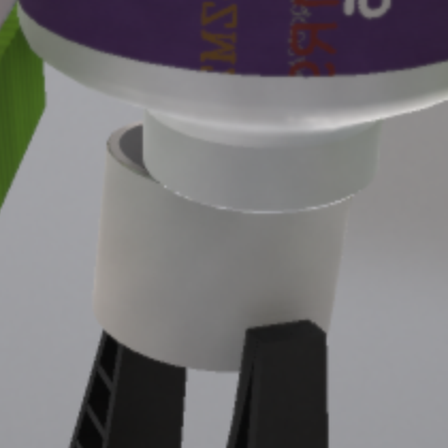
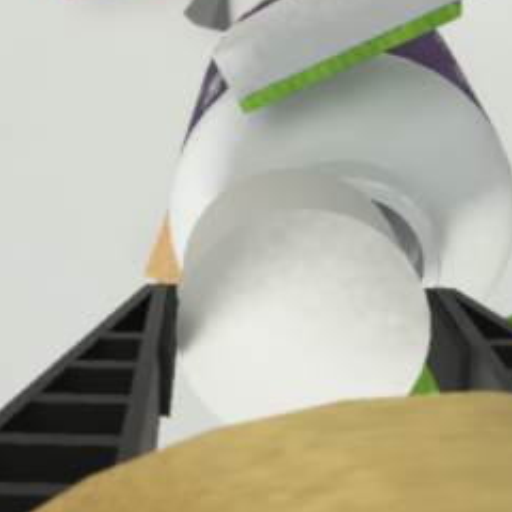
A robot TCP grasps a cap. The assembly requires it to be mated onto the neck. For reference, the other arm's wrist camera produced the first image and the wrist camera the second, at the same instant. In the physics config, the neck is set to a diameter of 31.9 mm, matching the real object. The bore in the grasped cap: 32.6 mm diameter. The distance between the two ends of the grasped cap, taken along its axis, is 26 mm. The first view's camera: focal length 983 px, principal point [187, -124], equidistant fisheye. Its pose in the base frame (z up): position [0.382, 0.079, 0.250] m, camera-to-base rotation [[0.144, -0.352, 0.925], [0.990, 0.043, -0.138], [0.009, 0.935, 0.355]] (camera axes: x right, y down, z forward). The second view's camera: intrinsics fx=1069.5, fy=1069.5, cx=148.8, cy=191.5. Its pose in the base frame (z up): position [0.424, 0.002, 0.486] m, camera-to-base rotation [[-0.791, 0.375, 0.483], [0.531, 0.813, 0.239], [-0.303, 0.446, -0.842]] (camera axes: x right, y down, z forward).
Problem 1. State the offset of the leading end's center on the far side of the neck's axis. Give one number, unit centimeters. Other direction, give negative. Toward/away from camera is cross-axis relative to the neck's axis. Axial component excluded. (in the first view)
0.79
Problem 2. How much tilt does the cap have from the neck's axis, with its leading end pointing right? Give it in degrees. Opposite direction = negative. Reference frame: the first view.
4.4
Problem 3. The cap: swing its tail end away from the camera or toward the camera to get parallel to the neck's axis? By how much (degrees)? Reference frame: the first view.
away, 6.6 degrees
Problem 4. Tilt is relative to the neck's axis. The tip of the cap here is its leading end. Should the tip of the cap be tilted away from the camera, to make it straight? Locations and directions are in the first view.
No
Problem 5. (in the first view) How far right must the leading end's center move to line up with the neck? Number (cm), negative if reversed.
0.40
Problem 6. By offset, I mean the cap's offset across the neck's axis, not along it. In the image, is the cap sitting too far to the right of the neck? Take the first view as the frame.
No
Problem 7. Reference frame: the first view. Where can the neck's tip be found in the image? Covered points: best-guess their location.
[260, 160]
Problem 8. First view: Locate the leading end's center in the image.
[232, 152]
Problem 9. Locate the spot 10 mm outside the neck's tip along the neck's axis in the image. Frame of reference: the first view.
[257, 224]
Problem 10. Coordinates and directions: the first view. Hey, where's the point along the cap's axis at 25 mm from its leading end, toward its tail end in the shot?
[212, 304]
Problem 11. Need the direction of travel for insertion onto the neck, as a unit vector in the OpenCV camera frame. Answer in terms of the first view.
[0.02, -0.99, -0.15]
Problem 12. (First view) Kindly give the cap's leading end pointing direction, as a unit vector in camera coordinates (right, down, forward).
[0.11, -0.99, -0.04]
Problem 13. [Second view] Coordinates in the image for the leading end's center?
[290, 272]
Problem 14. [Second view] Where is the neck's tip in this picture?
[343, 267]
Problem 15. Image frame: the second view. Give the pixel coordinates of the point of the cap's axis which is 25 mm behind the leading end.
[301, 327]
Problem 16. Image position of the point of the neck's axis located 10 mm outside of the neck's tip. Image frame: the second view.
[346, 294]
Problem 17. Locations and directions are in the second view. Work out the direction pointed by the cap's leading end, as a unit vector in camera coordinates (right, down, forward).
[0.06, -0.24, 0.97]
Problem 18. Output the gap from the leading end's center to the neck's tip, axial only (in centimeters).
0.26 cm
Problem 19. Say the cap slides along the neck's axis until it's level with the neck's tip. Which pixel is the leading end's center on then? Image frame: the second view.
[290, 266]
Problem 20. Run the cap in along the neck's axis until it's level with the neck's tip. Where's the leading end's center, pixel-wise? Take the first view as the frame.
[232, 136]
